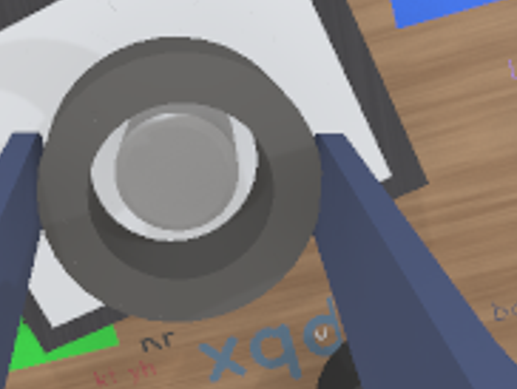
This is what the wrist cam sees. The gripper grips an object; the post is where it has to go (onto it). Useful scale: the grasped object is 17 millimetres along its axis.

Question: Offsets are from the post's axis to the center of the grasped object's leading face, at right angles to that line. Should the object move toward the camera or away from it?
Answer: away
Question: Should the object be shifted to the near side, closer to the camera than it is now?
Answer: No
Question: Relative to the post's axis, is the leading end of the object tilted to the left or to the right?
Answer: Left
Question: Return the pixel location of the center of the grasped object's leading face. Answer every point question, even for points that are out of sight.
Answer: (173, 163)
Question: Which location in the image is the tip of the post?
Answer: (176, 176)
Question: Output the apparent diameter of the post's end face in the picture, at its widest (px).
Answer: 105
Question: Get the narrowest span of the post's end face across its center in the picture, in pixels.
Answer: 99
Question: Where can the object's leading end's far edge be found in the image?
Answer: (161, 279)
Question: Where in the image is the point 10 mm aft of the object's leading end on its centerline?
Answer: (177, 181)
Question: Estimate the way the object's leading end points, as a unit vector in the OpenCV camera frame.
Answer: [-0.05, -0.28, 0.96]
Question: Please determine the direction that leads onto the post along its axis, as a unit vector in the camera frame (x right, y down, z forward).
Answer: [0.05, -0.28, 0.96]
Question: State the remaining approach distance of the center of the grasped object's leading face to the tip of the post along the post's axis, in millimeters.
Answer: 8.5 mm
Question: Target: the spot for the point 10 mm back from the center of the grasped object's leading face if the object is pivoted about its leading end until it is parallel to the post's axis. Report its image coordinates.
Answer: (171, 181)
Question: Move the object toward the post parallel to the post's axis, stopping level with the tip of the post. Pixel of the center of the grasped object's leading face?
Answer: (175, 150)
